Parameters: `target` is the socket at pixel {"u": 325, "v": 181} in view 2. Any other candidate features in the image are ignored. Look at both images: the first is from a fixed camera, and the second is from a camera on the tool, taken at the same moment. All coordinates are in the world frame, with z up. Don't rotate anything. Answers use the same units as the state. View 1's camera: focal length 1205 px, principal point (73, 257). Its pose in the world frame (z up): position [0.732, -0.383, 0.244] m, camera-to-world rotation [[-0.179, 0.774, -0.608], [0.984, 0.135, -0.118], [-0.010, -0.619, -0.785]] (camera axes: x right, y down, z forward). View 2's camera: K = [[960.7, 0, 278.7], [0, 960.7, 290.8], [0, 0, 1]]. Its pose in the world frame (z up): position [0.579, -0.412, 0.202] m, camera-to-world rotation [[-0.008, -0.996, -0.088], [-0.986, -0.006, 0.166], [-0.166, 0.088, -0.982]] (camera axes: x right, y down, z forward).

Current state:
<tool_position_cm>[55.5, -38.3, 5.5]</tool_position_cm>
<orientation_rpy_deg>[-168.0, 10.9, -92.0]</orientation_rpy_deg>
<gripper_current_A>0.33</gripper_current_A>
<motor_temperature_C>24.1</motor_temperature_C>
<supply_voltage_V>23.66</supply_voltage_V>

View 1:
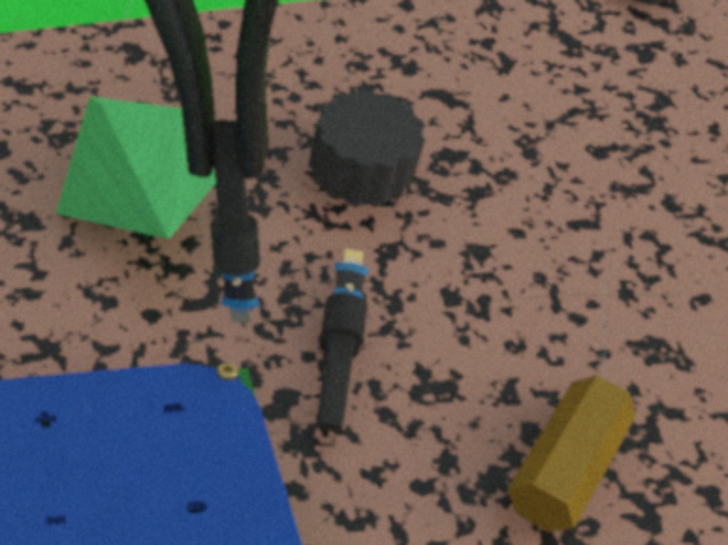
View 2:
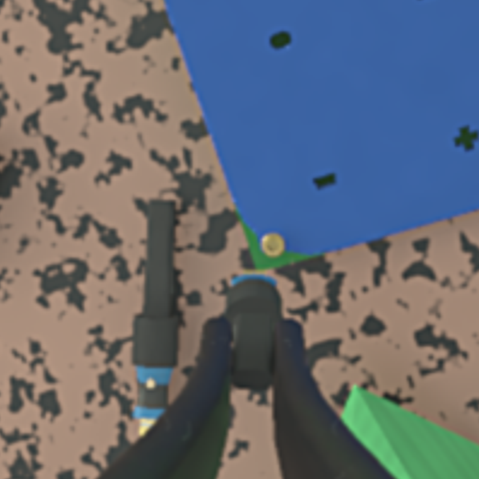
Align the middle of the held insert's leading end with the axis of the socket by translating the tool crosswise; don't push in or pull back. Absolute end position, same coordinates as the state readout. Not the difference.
[57.0, -39.7, 5.8]
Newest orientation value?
[-168.0, 10.9, -92.0]
